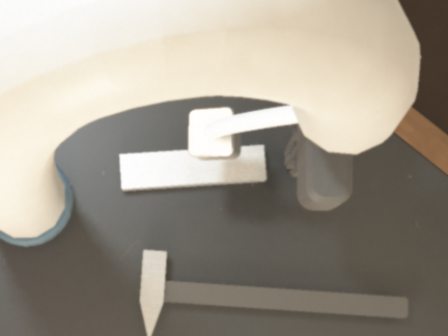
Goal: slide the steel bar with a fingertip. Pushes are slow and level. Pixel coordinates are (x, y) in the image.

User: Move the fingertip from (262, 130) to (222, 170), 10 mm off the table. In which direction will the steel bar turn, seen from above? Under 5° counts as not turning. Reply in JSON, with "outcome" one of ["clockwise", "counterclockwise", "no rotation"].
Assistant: {"outcome": "clockwise"}
